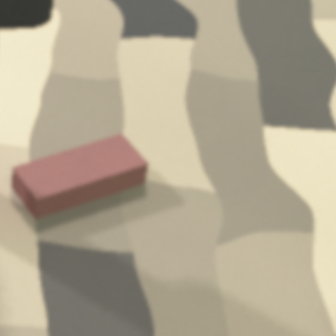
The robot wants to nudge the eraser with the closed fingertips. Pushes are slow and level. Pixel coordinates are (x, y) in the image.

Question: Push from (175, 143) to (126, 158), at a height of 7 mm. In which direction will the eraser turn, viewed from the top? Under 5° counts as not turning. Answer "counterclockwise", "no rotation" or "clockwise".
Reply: no rotation
